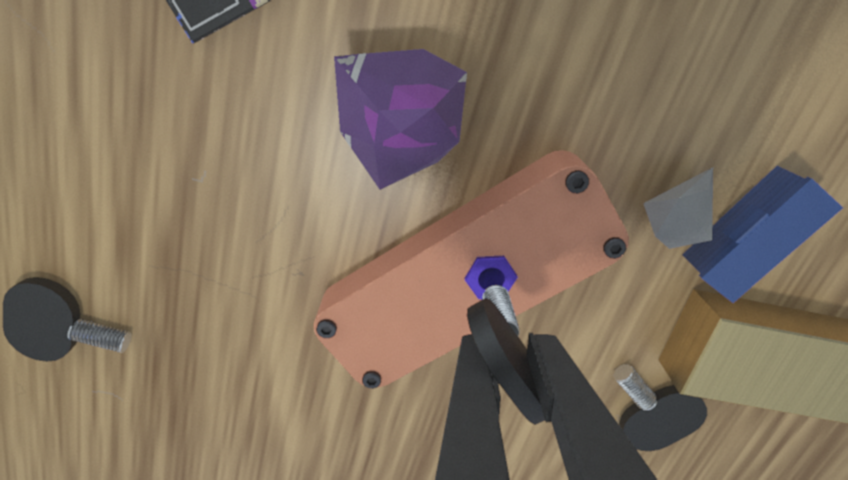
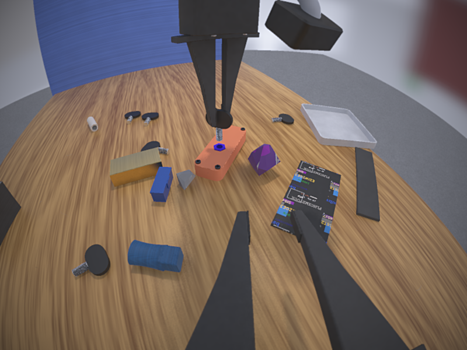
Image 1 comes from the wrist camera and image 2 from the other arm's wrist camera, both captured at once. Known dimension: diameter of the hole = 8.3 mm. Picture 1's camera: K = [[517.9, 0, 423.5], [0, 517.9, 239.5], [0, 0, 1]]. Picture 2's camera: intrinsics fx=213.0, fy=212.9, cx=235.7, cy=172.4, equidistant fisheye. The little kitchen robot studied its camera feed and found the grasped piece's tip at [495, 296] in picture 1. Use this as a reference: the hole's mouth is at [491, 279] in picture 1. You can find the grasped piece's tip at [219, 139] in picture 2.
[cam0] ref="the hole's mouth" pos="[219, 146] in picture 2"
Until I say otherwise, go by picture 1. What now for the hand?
It's lined up and straight, so guide it straight in.
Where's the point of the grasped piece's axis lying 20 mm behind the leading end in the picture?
[505, 337]
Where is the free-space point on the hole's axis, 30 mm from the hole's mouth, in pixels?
[504, 337]
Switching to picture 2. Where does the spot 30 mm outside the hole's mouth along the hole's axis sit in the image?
[219, 125]
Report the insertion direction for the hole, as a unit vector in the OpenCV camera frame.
[-0.04, 0.74, 0.67]
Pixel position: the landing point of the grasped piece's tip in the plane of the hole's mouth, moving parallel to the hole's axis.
[219, 146]
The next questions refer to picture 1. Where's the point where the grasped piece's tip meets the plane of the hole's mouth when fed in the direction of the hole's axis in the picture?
[491, 279]
